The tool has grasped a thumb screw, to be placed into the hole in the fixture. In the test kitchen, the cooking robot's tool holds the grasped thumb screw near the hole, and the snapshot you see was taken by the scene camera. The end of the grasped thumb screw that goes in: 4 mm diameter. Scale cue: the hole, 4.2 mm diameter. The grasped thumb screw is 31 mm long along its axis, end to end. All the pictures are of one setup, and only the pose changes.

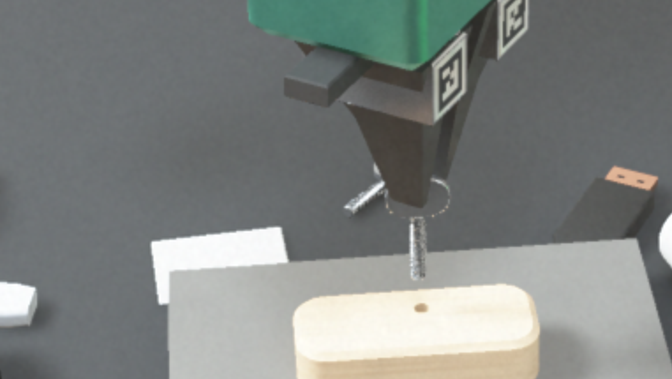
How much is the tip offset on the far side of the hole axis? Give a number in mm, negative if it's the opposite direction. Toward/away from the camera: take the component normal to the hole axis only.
-1
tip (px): (418, 275)
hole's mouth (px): (421, 308)
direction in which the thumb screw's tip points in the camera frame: [0.08, 0.81, 0.58]

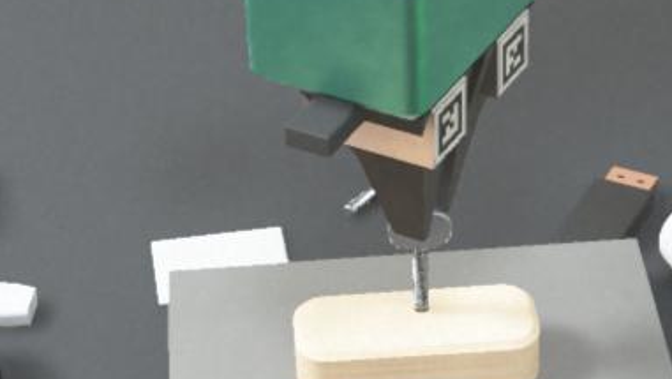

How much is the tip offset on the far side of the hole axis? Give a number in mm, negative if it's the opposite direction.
0
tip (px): (421, 305)
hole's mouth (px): (421, 308)
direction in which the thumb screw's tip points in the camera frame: [0.10, 0.79, 0.61]
